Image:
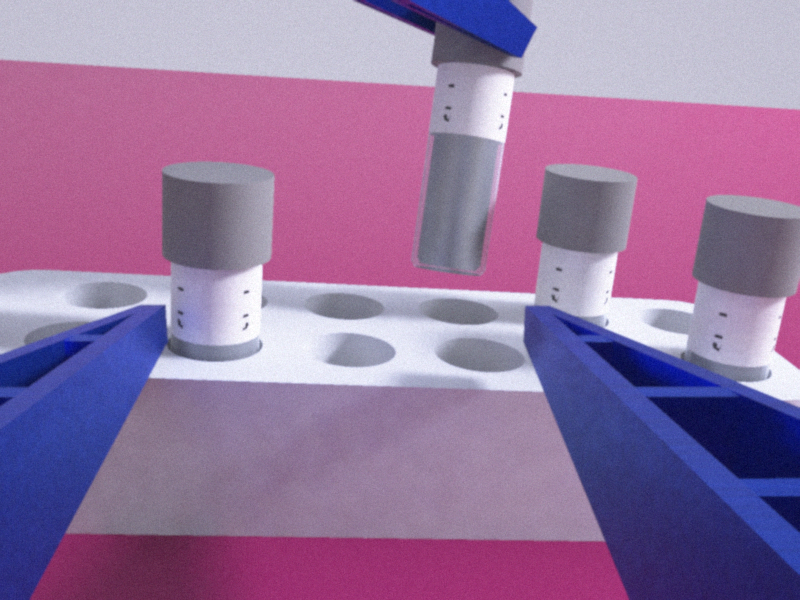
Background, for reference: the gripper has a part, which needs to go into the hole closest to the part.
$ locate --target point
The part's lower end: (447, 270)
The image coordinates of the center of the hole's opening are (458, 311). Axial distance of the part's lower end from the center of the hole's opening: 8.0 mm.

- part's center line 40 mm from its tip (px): (479, 49)
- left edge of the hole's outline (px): (418, 306)
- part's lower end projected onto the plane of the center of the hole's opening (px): (443, 312)
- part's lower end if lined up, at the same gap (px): (462, 270)

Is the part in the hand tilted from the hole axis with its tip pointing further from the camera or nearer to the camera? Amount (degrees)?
nearer, 13 degrees

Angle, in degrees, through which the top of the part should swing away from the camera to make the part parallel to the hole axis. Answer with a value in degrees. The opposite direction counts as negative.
-13

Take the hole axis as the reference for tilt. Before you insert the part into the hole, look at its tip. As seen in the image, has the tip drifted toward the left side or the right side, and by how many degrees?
The left side, 2 degrees

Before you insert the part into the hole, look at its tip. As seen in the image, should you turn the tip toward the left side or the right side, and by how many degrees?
The right side, 2 degrees

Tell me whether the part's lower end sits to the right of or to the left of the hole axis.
left

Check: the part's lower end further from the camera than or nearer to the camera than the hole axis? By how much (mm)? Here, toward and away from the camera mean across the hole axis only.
nearer, 2 mm
